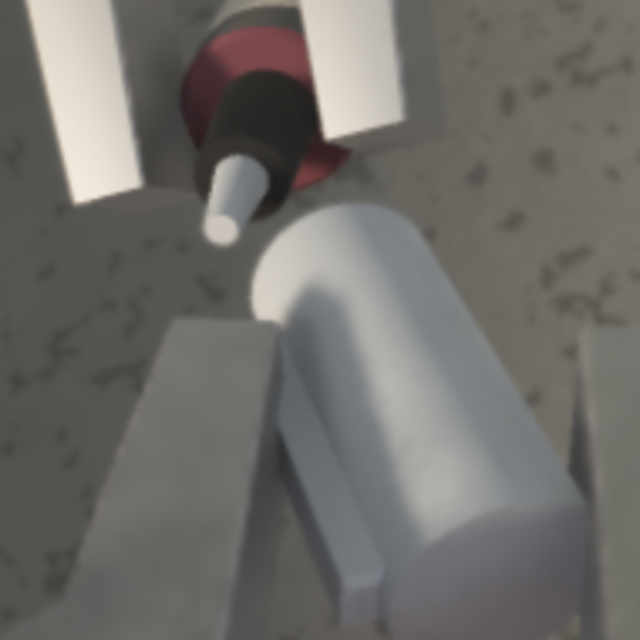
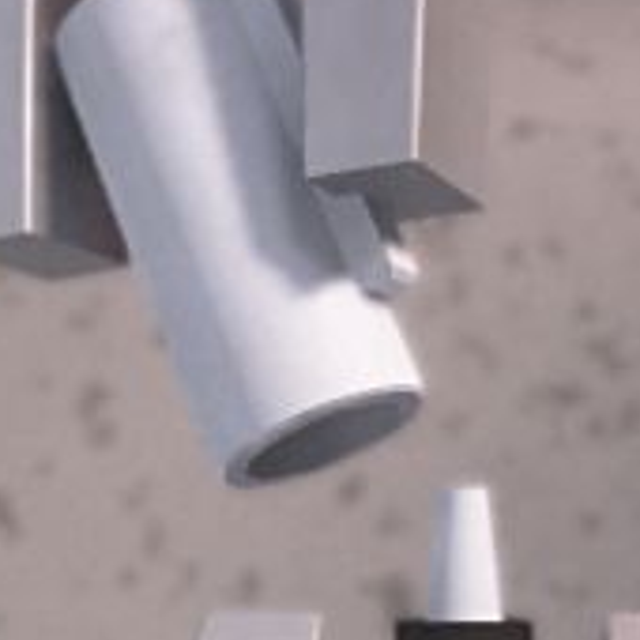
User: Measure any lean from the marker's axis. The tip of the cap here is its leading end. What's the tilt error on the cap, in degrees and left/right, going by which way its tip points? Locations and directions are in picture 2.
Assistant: 22° right
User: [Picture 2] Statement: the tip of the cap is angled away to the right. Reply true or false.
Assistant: true
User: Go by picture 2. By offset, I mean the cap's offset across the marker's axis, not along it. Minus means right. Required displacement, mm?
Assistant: -7.9 mm
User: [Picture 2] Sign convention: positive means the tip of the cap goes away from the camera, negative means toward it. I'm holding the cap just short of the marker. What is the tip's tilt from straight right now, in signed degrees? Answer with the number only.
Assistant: -11
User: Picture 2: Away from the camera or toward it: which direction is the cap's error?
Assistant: Away from the camera.
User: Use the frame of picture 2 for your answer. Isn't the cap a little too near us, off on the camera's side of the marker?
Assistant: No
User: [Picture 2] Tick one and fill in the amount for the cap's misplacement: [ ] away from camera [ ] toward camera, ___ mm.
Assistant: Away from camera, 5.1 mm
